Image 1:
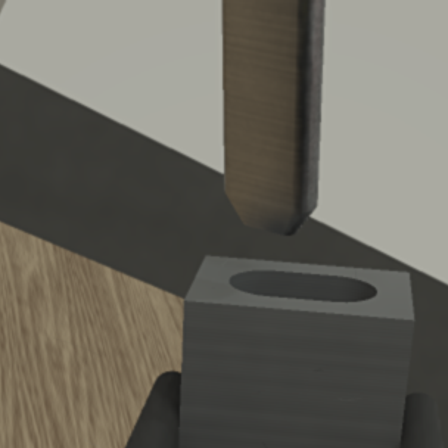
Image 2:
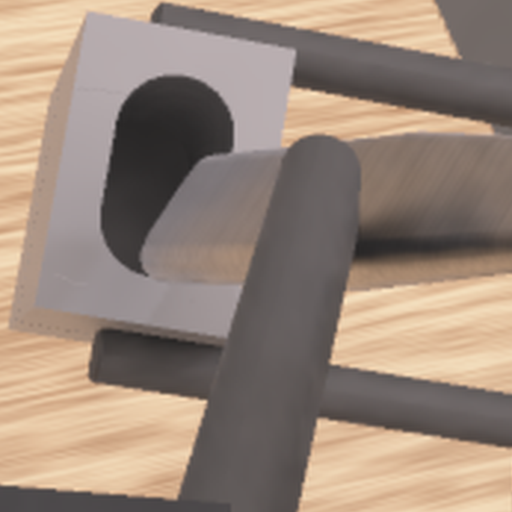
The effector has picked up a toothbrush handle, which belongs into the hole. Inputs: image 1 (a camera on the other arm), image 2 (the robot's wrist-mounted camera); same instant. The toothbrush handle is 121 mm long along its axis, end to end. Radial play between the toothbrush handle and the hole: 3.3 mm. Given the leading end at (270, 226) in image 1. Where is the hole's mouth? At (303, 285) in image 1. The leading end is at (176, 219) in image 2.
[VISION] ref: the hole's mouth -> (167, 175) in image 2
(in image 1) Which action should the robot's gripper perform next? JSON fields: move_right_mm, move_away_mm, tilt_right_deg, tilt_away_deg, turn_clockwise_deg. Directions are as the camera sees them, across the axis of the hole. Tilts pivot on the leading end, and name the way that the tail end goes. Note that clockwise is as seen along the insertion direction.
{"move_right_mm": 4.7, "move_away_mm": 0.5, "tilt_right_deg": 2, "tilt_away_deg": 12, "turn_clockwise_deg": -24}
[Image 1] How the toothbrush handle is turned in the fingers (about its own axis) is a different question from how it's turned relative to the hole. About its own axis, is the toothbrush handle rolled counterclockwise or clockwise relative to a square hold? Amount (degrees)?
29° clockwise
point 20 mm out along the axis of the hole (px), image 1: (314, 128)
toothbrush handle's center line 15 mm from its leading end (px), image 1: (271, 111)
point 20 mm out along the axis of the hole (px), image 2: (193, 151)
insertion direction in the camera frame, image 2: [-0.20, 0.15, 0.97]
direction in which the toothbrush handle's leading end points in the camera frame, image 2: [-0.40, 0.08, 0.91]
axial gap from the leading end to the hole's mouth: 7.6 mm
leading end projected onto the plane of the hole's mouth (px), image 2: (166, 226)
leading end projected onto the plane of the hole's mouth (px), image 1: (266, 284)
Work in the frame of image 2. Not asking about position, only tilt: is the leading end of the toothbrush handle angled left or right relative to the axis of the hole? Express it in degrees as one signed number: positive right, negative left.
-12
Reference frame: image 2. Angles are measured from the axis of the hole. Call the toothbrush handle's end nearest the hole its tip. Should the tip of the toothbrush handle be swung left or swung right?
It should be swung right.
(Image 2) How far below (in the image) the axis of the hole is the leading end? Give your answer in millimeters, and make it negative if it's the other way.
+4.7
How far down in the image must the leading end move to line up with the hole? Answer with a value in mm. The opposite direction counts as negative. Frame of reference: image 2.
-4.7
